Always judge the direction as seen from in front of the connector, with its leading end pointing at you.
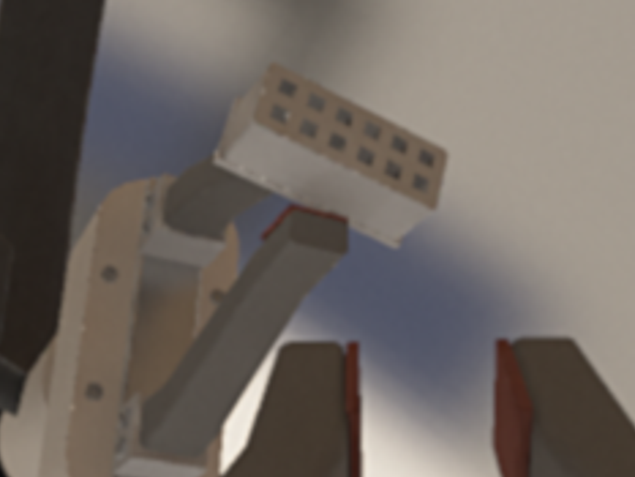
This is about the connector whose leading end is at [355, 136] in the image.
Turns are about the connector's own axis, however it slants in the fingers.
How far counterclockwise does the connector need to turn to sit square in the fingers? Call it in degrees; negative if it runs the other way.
11.7
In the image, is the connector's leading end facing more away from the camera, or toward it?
toward
